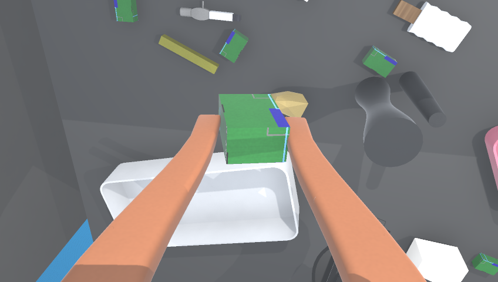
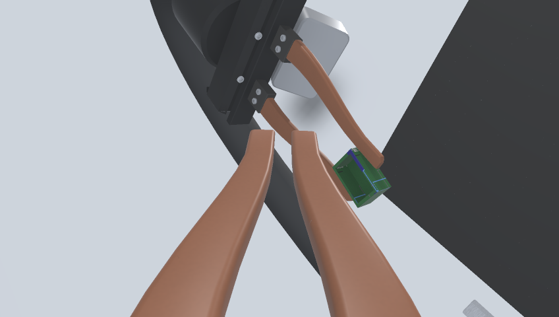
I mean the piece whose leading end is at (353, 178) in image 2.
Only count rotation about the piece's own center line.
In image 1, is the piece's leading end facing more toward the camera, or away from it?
Away
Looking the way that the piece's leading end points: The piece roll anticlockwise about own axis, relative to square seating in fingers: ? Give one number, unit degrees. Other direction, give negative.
10
